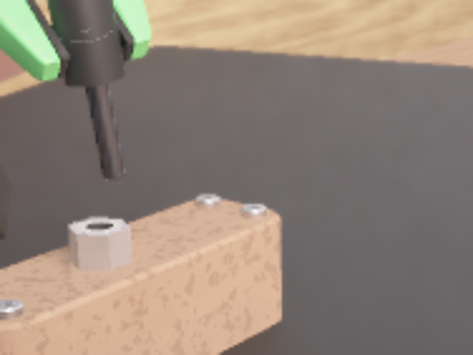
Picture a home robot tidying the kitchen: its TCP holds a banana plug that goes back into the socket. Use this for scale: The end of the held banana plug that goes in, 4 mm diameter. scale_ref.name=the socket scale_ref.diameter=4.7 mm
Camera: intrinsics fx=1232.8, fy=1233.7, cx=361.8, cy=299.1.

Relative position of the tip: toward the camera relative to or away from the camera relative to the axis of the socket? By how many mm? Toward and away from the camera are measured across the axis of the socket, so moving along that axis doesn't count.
Away, 1.5 mm
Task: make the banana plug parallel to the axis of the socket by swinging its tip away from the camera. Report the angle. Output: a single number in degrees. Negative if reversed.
-3
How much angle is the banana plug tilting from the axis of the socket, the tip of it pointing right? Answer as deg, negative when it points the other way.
7
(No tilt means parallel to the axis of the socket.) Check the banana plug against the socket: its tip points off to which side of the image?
Right
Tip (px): (114, 178)
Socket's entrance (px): (99, 226)
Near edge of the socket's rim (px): (99, 230)
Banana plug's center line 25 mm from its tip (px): (87, 37)
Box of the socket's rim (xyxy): [85, 222, 112, 230]
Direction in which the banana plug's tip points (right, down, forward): [0.10, 0.90, 0.43]
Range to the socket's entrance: 22.3 cm
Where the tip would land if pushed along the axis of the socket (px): (117, 222)
